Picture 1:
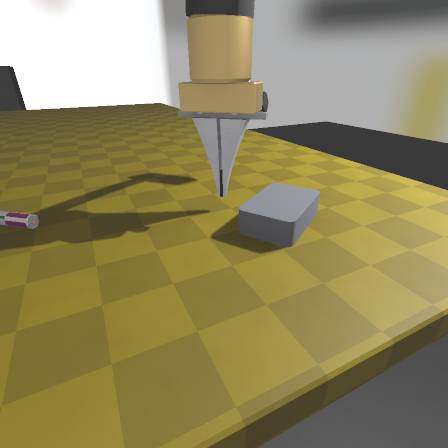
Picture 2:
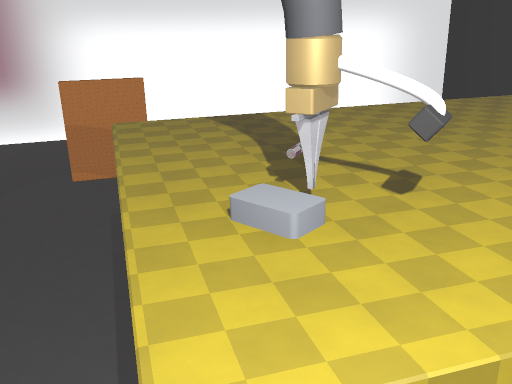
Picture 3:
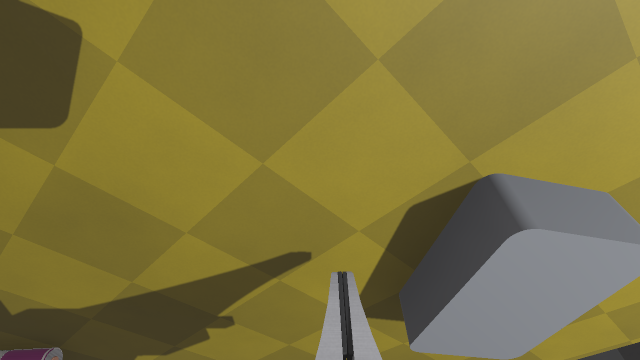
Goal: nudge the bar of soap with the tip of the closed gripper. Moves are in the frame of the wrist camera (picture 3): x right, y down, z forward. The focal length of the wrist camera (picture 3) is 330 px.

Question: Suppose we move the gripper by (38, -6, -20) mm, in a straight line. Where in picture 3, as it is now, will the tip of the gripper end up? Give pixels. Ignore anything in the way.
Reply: (465, 275)

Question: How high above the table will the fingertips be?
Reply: 28 mm

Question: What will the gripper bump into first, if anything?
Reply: Nothing

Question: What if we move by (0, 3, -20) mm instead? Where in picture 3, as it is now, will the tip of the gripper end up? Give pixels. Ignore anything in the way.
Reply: (345, 302)
